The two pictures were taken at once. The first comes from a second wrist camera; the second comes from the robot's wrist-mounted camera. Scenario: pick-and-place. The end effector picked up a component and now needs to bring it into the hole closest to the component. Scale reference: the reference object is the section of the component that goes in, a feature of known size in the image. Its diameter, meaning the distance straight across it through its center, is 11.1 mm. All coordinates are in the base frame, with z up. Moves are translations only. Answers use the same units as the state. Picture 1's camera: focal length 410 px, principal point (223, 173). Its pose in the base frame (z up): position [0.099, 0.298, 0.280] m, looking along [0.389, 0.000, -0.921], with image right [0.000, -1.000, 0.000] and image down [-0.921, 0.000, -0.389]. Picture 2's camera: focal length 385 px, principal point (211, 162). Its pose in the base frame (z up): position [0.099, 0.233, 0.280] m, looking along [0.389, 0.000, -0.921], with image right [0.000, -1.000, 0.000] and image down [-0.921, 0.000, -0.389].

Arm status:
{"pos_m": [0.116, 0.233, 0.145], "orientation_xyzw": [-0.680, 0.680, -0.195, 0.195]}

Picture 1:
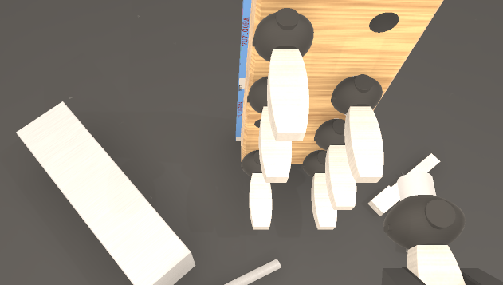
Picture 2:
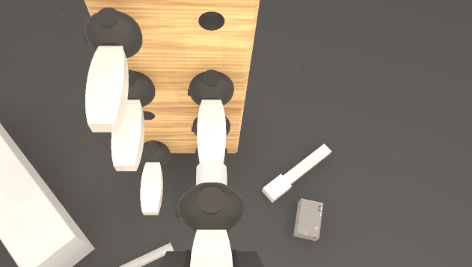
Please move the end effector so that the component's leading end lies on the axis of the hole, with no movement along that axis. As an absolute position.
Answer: [0.116, 0.233, 0.145]
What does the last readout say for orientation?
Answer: [-0.680, 0.680, -0.195, 0.195]
